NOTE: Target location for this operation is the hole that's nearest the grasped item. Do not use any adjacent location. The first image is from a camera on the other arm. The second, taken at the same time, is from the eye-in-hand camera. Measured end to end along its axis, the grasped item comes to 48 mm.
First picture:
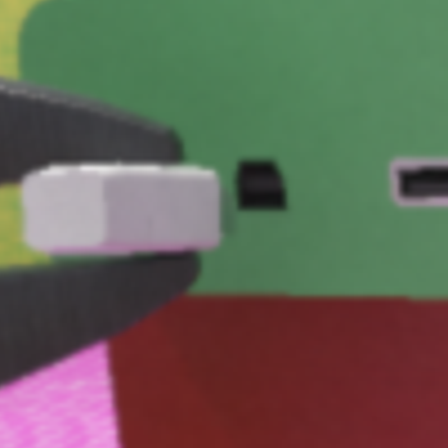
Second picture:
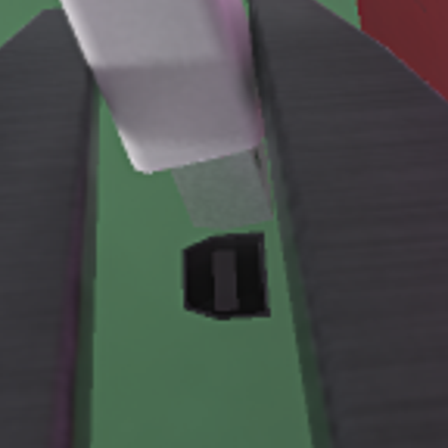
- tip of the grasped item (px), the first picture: [211, 211]
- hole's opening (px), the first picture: [259, 184]
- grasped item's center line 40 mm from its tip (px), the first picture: [90, 209]
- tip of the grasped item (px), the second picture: [231, 194]
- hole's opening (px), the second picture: [224, 276]
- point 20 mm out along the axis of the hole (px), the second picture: [219, 162]
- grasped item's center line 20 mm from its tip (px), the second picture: [172, 38]
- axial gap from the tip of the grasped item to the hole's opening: 14.6 mm
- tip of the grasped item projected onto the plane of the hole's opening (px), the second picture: [234, 274]
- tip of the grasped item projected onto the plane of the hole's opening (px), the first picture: [260, 191]

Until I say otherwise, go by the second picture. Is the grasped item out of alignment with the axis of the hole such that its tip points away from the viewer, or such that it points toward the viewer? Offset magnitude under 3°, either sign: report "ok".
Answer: toward

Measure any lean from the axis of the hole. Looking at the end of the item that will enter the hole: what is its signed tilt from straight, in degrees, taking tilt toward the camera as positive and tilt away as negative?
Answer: 9°

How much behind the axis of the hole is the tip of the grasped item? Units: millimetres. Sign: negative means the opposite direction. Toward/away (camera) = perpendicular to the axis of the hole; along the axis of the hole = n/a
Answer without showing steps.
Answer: 0.1

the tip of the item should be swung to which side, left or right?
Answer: left

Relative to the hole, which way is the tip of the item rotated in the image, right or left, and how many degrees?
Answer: Right, 13 degrees

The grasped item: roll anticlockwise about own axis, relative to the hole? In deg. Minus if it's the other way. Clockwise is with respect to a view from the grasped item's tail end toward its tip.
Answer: 2

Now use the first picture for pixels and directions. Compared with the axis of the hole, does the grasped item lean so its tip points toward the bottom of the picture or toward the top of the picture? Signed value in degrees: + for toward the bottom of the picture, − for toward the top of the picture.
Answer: 9

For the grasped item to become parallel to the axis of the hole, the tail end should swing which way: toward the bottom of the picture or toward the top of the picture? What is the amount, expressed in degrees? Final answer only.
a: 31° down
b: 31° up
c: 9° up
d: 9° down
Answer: d

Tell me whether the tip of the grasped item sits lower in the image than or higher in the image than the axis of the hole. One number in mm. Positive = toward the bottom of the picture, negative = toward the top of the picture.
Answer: 0.9

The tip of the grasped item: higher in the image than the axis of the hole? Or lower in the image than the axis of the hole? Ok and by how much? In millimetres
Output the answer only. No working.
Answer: lower, 0.9 mm
